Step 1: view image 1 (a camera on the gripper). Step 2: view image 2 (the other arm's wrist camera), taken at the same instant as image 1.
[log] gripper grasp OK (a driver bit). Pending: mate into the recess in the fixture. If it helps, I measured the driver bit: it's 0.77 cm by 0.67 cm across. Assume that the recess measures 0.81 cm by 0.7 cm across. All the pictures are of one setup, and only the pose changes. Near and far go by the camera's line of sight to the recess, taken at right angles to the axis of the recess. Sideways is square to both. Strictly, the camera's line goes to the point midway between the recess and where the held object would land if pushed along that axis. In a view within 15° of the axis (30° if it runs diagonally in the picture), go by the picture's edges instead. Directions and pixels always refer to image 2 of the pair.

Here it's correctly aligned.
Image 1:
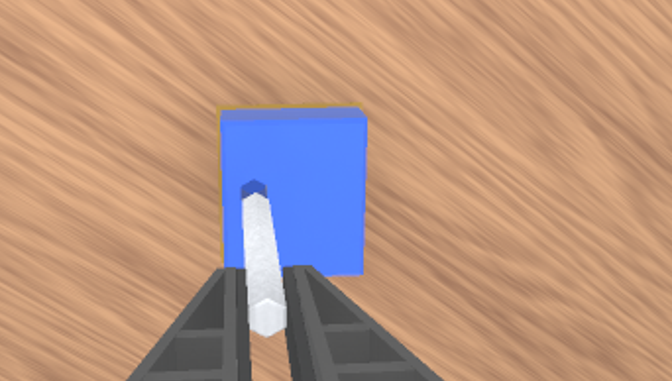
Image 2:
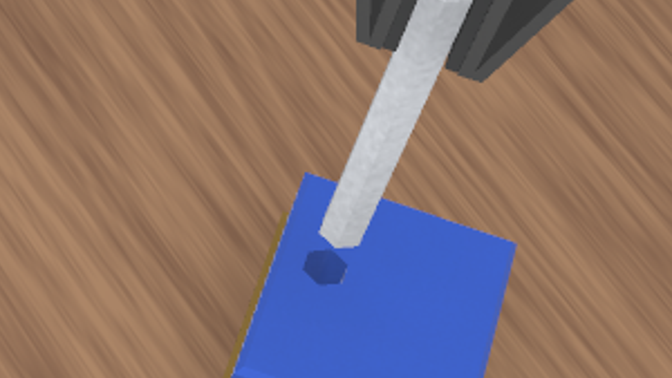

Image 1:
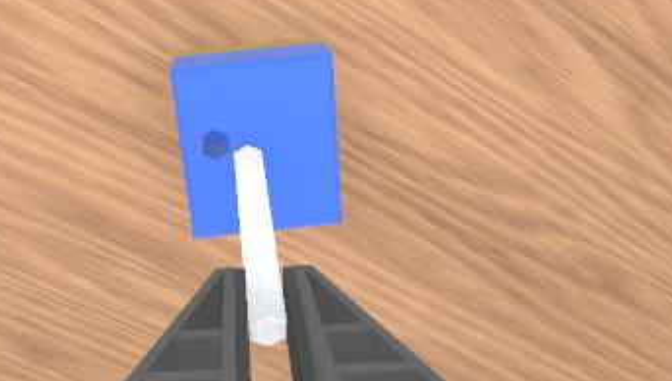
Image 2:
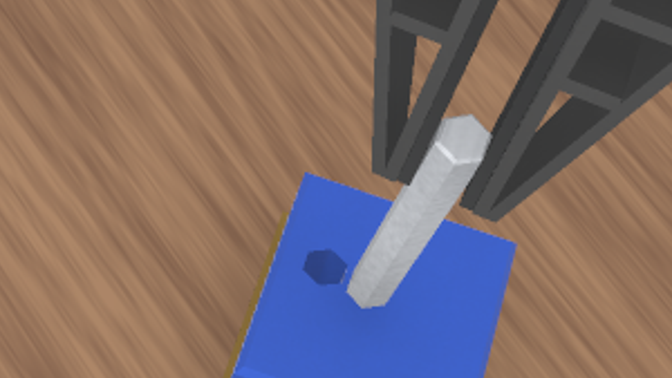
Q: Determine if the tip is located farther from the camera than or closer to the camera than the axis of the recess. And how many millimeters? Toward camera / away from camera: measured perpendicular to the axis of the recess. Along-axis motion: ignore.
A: 2 mm closer
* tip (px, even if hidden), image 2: (368, 289)

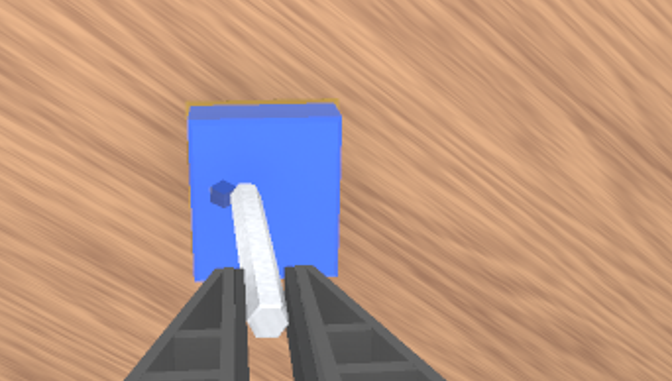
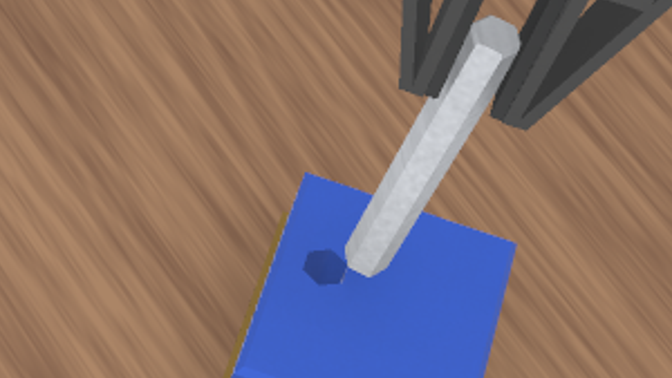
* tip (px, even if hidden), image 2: (364, 259)
